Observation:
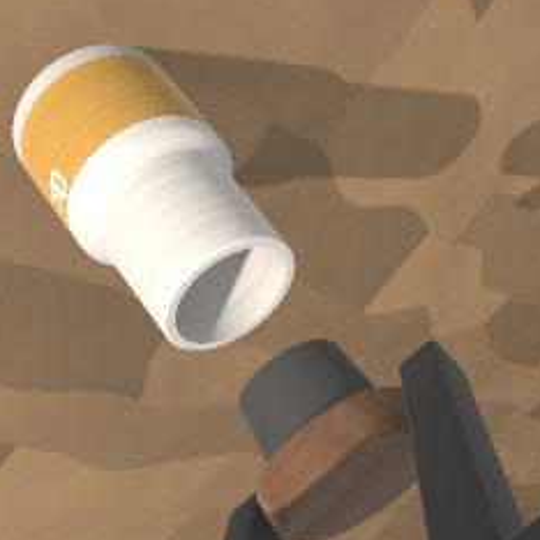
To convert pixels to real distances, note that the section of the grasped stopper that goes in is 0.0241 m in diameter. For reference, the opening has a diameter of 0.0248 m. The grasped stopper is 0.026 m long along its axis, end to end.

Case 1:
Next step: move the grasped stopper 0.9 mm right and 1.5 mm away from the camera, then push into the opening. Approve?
No. That move goes the wrong way. Swing the grasped stopper's rear end 3° right, pivoting on its leading end. Shift the grasped stopper 0.9 mm right and 1.5 mm towards the camera. Then slide it straight in.

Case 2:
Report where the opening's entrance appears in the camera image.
(232, 296)

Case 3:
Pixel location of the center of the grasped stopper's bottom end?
(290, 380)

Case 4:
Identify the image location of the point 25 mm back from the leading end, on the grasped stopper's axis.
(363, 485)

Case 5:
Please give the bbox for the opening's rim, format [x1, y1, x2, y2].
[174, 247, 286, 343]

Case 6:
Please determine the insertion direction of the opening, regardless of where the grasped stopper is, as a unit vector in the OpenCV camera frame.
[-0.59, -0.72, 0.38]

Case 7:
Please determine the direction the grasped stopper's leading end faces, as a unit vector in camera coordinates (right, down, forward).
[-0.55, -0.74, 0.39]

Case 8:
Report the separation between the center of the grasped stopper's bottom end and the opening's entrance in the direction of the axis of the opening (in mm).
21.0 mm

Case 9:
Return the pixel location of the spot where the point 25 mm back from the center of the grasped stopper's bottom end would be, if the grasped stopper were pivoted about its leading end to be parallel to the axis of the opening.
(369, 481)

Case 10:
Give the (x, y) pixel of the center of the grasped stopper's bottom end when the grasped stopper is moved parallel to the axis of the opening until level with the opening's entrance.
(231, 303)
